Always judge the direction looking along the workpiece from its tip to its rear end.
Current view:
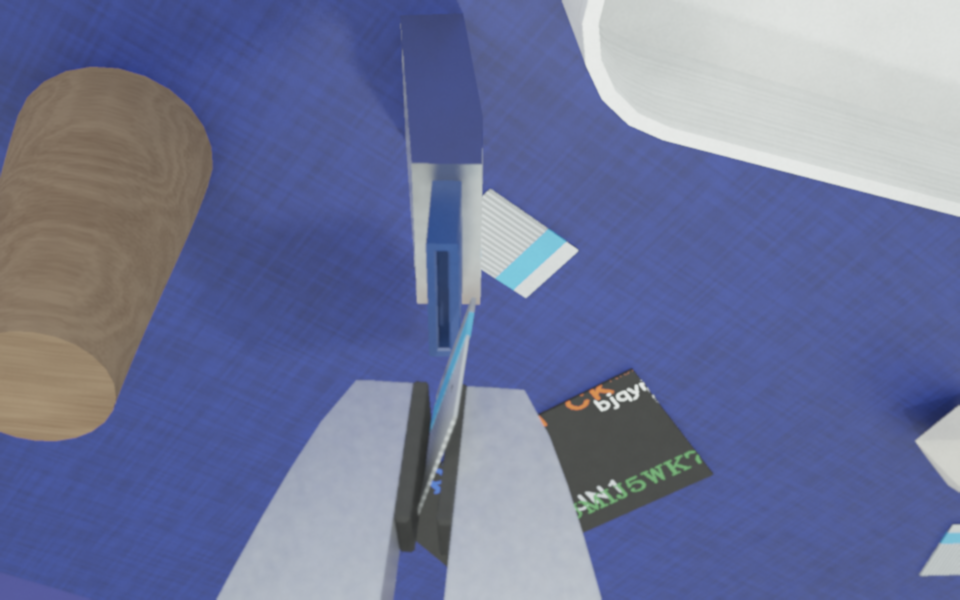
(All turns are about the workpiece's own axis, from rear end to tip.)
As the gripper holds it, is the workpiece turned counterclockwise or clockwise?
counterclockwise

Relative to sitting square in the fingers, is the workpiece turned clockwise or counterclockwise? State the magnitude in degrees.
counterclockwise, 16.5 deg
